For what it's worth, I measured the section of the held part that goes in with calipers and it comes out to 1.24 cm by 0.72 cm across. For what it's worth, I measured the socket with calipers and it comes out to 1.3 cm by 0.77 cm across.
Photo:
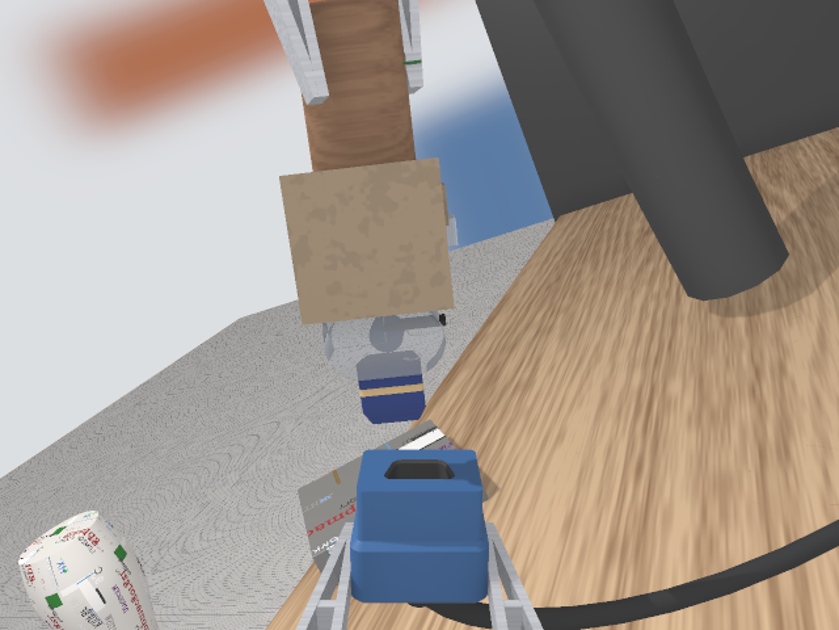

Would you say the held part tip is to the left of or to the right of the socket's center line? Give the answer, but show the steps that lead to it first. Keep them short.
Leading end at [396, 417], socket at [419, 469]
Gap along the axis ≈ 11.4 mm
Pushed straight in, it lands at [396, 469]
Its miss has a component of 22.5 px left
Scale that way ≈ 4.89 px/mm
Offset = 22.5 / 4.89 = 4.6 mm
Answer: Left
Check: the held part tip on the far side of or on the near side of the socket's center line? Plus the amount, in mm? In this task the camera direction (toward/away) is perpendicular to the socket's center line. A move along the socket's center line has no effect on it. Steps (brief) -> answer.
Leading end at [396, 417], socket at [419, 469]
Gap along the axis ≈ 11.4 mm
Pushed straight in, it lands at [396, 469]
Its miss has a component of 0.4 px to the near side
Scale that way ≈ 2.2 px/mm
Offset = 0.4 / 2.2 = 0.2 mm
Answer: 0.2 mm to the near side
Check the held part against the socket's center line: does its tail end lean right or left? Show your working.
Leading end at [396, 417]
50 mm back along its center line: [363, 162]
If it were straight, that would be at [394, 160]
The difference has a component of 30.7 px left
At about 5.44 px/mm, that's 30.7 / 5.44 = 5.6 mm
Its tail end leans asin(5.6 / 50) = 6° that way, so its leading end points right
Answer: Left
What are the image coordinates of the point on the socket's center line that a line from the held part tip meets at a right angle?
[419, 416]
